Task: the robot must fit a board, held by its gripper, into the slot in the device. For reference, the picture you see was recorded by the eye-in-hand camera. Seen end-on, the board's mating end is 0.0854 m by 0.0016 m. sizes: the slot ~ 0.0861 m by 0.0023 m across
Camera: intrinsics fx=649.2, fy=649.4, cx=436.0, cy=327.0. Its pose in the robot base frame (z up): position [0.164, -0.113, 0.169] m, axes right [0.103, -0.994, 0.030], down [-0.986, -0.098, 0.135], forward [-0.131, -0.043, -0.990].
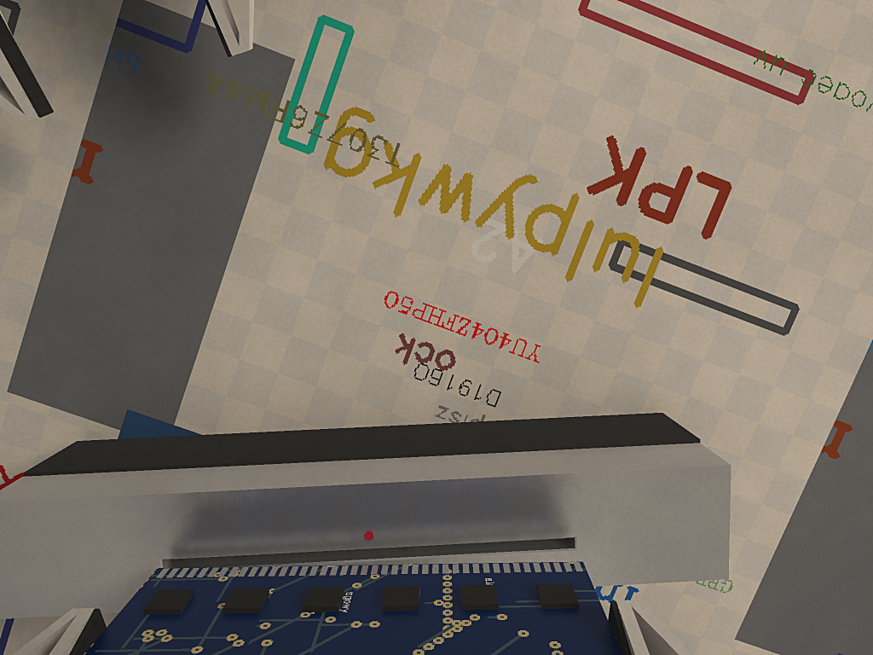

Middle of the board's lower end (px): (369, 568)
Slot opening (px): (370, 554)
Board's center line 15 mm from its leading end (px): (359, 611)
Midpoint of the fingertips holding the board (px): (355, 616)
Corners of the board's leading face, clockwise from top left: (167, 567), (572, 561), (572, 568), (168, 574)
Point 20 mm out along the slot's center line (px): (362, 608)
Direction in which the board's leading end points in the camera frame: [0.01, -0.14, 0.99]
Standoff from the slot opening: 5.2 mm
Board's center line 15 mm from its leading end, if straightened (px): (363, 610)
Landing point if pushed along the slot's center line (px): (371, 555)
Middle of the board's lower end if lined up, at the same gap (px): (368, 567)

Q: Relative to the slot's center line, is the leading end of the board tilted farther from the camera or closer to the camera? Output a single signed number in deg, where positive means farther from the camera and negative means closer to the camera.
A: -1

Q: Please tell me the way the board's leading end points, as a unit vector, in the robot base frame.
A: [0.01, -0.04, -1.00]

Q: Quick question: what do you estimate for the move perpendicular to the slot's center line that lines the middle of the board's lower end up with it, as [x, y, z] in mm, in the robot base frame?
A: [0.2, 0.2, 0.0]

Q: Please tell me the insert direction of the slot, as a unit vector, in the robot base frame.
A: [0.00, 0.00, -1.00]

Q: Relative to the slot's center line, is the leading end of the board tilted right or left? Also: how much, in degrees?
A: 2° right

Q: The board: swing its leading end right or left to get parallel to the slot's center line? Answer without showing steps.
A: Left

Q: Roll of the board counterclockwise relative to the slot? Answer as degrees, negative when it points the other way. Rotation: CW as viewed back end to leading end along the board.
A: -1
